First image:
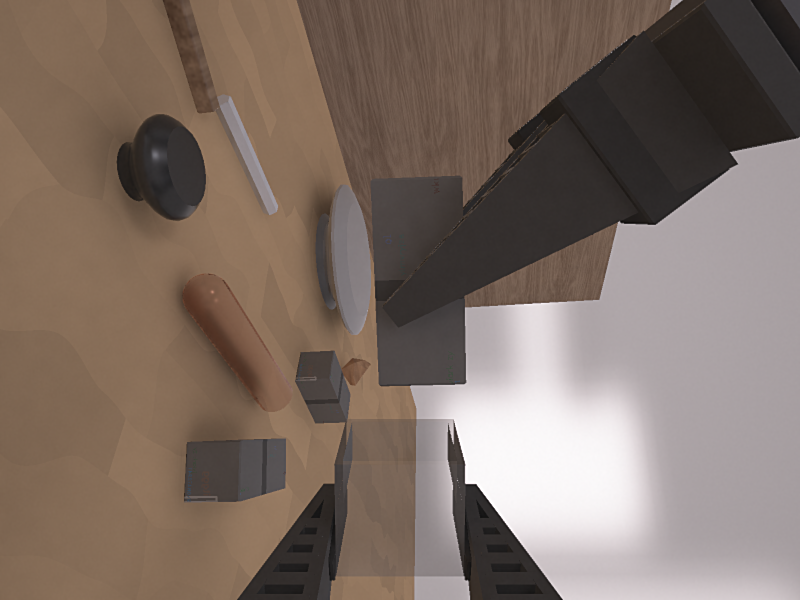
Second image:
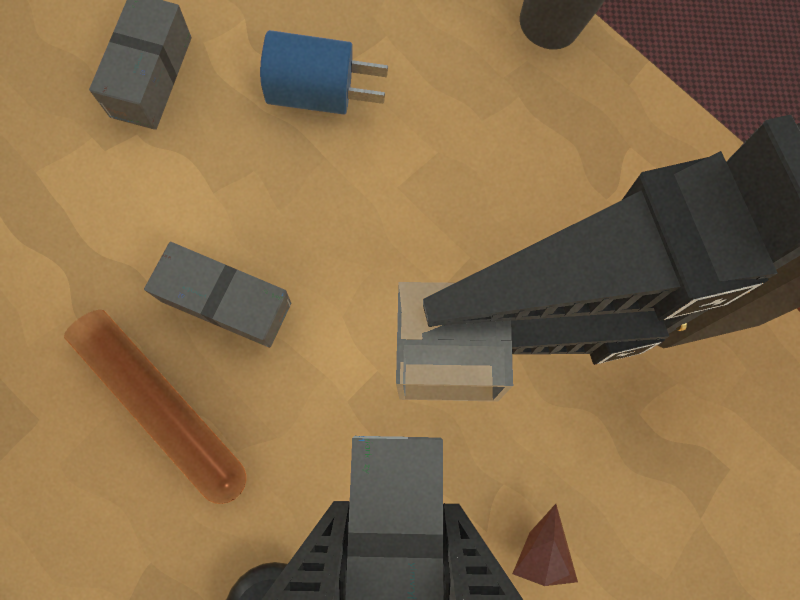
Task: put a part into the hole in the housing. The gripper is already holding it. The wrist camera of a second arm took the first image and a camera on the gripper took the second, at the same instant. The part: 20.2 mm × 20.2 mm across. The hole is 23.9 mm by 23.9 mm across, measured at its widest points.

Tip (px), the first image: (422, 374)
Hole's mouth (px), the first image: (400, 439)
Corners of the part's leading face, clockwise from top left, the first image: (386, 365), (458, 363), (463, 384), (381, 386)
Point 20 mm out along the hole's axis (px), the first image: (400, 354)
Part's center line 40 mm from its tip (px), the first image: (417, 211)
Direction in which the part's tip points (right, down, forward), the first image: [0.03, 0.99, 0.14]
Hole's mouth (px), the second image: (451, 393)
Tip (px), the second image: (397, 438)
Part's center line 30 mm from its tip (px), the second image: (394, 575)
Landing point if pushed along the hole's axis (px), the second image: (398, 389)
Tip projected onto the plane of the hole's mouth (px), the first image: (422, 419)
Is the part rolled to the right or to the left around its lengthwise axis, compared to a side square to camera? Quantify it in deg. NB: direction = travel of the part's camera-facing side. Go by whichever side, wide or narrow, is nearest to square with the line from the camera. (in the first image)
0°
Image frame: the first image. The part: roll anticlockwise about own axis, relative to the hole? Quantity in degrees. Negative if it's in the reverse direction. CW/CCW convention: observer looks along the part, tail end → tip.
-2
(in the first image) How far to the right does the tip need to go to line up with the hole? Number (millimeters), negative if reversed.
-5.3
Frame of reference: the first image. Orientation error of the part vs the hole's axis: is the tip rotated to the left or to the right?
Right
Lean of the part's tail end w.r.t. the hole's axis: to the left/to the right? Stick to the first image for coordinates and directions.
Left
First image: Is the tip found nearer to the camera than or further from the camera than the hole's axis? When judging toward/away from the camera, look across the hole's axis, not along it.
Further
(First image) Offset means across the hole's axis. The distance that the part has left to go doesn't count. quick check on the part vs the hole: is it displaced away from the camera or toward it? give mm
away from the camera, 13.2 mm
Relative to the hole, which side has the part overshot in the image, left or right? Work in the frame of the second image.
Left
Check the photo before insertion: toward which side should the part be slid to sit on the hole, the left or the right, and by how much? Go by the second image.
The right, 13.0 mm
